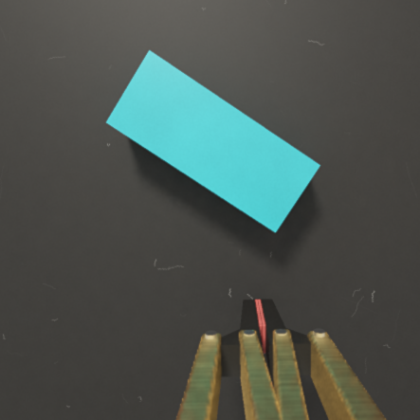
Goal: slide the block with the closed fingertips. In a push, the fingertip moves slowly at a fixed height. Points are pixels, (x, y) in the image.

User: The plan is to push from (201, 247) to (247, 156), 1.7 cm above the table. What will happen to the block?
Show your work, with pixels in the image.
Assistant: In the image, it goes mostly up.
The center of mass is at (216, 147).
The push's line passes right of the center of mass.
Pushing up, right of the center of mass, turns it counterclockwise.
Answer: It slides, and turns counterclockwise by about 30° (seen from above).
